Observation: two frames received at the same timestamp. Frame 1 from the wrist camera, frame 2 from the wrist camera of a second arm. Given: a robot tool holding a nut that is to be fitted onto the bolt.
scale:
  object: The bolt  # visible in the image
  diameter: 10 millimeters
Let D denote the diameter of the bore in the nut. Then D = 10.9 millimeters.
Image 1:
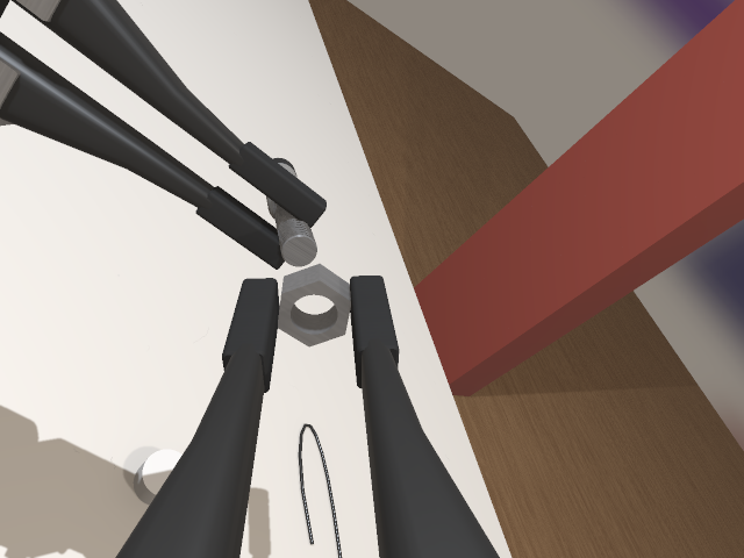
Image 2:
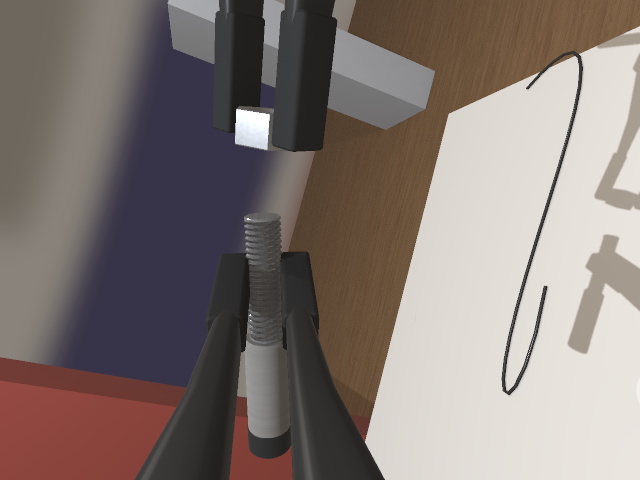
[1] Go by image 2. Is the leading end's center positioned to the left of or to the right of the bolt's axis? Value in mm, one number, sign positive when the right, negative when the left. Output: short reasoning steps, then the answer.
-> Leading end at (267,144), bolt at (262,216)
Gap along the axis ≈ 18.1 mm
Pushed straight on, it lands at (269,213)
Its miss has a component of 7.4 px to the right
Scale that way ≈ 3.78 px/mm
Offset = 7.4 / 3.78 = 2.0 mm
So: 2.0

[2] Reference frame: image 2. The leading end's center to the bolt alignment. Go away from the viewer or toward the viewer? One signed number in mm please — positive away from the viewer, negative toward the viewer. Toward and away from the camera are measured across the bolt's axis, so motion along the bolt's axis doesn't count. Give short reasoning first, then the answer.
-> Image 2: leading end at (267,144), bolt at (262,216)
Image 1: leading end at (314,295), bolt at (299,251)
Let g be the gap along the axis, d the offset away from image 2's camera, and s the offset to the right in image 2
s ≈ 2.0 mm
In image 2 it looks 18.4 mm out along the axis: 0.98 g + 0.2 d = 18.4
In image 1 it looks 0.7 mm across the axis (right is positive): 0.66 d - 0.75 s = 0.7
Solving: g = 18.1 mm, d = 3.3 mm
So: -3.3

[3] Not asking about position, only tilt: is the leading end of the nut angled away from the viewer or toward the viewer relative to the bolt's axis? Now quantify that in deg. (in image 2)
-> Away, 7 deg
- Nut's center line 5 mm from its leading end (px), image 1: (314,306)
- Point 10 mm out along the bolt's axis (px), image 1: (304,268)
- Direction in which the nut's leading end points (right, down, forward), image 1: [-0.09, -0.49, 0.87]
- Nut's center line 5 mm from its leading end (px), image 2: (269,125)
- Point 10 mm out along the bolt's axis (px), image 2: (261,177)
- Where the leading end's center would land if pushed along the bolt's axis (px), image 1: (305,262)
